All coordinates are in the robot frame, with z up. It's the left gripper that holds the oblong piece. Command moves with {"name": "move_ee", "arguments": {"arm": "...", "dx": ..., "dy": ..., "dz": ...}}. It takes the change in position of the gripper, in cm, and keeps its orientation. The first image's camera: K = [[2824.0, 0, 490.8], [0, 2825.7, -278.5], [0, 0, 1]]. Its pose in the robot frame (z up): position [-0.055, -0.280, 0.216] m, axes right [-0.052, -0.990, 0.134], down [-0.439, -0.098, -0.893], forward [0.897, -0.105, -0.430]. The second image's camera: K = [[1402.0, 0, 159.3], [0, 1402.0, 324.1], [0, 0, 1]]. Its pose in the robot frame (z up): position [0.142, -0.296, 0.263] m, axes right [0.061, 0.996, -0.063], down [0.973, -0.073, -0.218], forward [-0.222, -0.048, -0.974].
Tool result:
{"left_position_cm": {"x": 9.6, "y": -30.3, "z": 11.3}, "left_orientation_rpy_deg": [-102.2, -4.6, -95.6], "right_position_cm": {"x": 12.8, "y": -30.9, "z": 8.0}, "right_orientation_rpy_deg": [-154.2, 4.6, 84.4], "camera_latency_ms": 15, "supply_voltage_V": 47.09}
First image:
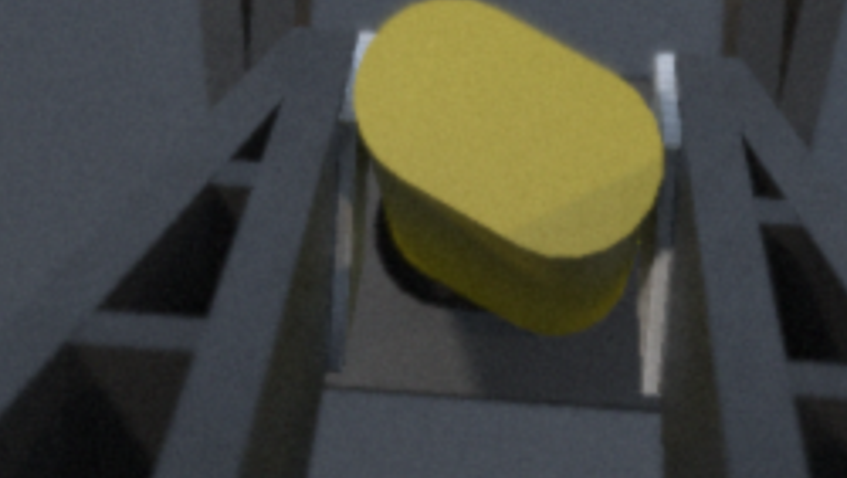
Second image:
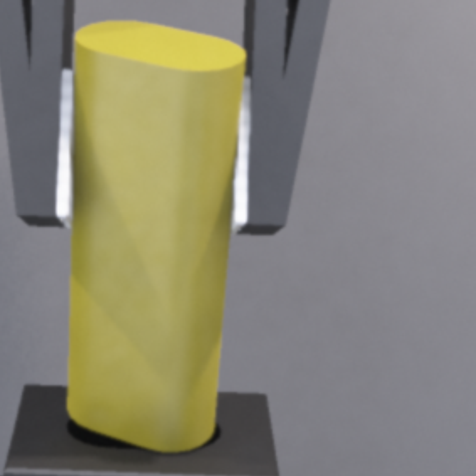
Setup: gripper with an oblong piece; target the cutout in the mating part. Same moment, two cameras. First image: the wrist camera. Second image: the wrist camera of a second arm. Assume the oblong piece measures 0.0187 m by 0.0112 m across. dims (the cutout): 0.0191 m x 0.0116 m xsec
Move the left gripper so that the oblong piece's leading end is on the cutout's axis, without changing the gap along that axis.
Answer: {"name": "move_ee", "arguments": {"arm": "left", "dx": 0.0, "dy": 0.1, "dz": 0.0}}
